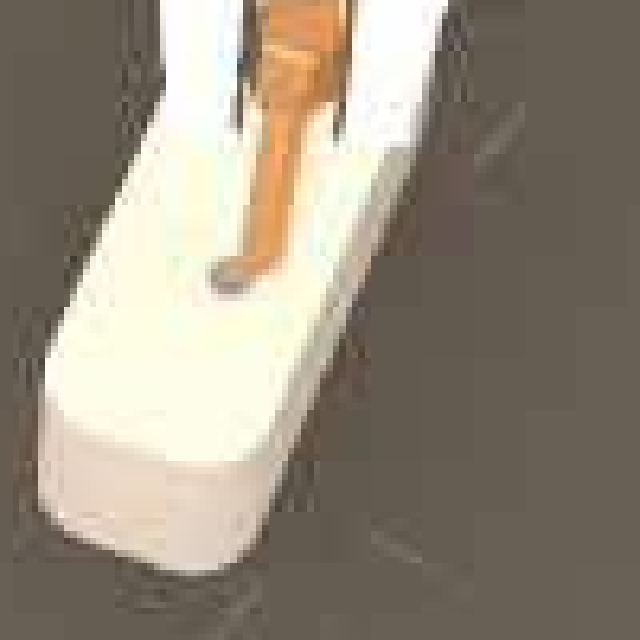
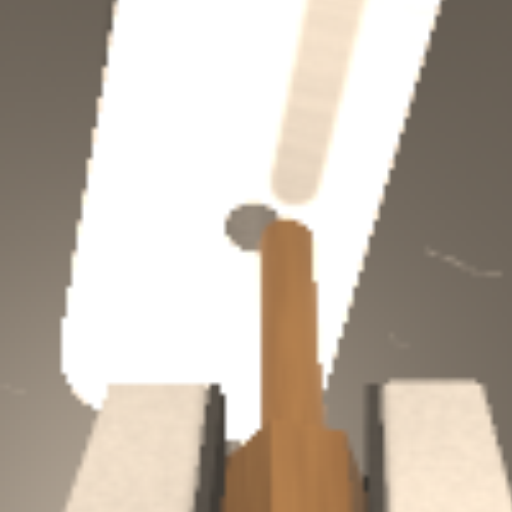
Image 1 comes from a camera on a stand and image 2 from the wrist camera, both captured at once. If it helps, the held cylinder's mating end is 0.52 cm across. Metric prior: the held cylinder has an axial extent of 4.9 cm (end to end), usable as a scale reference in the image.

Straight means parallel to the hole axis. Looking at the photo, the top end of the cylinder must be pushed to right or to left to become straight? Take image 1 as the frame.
left
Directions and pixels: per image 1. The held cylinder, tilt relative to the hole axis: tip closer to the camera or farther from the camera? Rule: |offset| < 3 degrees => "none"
none
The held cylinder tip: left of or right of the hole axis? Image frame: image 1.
Right
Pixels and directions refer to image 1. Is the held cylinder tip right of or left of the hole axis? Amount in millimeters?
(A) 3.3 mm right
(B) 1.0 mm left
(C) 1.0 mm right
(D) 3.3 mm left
A
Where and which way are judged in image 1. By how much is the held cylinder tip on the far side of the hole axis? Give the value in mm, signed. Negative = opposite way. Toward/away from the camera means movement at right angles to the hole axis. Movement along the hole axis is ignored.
0.7
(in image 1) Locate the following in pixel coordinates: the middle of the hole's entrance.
[230, 277]
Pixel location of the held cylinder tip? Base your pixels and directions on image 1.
[260, 259]
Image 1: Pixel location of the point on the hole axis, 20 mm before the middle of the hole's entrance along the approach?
[240, 187]
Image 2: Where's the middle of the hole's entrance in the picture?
[254, 227]
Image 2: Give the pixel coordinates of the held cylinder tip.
[286, 239]
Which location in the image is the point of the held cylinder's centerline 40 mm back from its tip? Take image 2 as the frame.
[294, 497]
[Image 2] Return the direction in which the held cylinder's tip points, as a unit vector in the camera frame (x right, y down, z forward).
[-0.04, -0.58, 0.82]
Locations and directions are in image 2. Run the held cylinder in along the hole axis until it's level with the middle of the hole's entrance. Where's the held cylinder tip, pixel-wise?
[287, 221]
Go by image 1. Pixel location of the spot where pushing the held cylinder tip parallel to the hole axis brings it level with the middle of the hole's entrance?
[258, 275]
